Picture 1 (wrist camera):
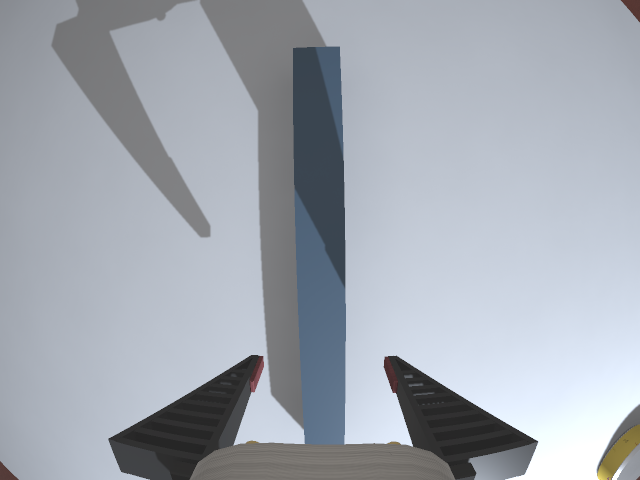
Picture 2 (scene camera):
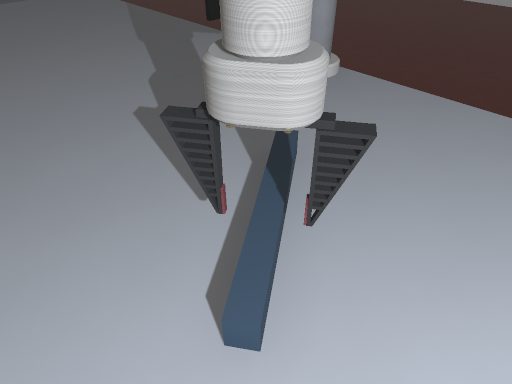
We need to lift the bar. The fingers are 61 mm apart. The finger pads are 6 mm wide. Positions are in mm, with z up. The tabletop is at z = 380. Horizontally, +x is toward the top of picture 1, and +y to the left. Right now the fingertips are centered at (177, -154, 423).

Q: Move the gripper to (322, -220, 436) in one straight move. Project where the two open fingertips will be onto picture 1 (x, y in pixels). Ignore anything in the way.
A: (404, 57) and (519, 75)

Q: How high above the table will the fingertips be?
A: 56 mm

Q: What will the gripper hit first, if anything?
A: Nothing

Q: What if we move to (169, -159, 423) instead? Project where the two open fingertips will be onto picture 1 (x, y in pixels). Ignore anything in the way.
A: (275, 375) and (393, 375)

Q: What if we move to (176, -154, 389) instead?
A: (273, 336) and (374, 336)

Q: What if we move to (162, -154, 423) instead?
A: (265, 386) and (381, 386)

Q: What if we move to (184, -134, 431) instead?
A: (221, 352) and (346, 356)

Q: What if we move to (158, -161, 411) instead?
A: (282, 381) and (390, 380)

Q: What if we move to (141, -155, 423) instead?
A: (269, 417) and (380, 417)
